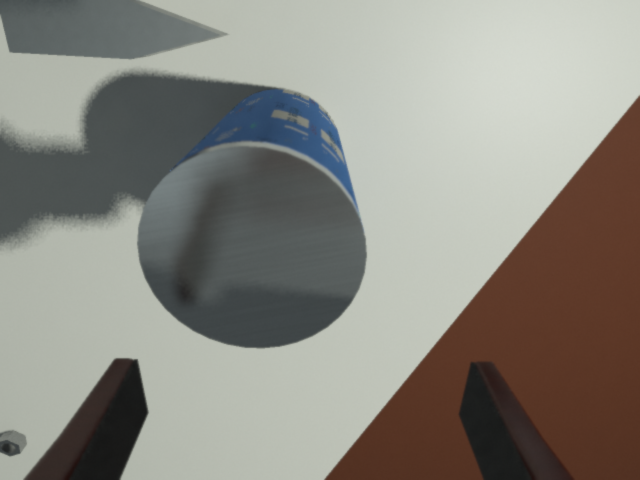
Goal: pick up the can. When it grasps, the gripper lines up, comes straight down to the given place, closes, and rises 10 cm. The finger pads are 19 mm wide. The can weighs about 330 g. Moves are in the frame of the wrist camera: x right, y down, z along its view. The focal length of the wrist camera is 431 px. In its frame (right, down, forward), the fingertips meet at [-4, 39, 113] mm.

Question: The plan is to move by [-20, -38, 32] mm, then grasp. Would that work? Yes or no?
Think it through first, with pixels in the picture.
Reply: Open fingertips: [123, 240] and [374, 244]
Their height above the table: 102 mm
Way in: clear.
The fingers overlap it by 20 mm from their tips.
Width at the pads: 66 mm
Once gripped, the pads press on it head-on.
Weight: about 330 g
Center of mass: [271, 189], 4 mm horizontally from the middle of where it's gripped
The pads can hold that.
Answer: Yes

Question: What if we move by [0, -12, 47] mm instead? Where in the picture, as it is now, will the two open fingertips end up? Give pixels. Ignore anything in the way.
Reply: [196, 311] and [422, 314]

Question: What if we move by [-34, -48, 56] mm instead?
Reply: [115, 213] and [330, 217]

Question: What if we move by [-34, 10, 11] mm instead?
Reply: [41, 408] and [335, 409]

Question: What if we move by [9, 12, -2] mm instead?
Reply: [174, 435] and [501, 436]
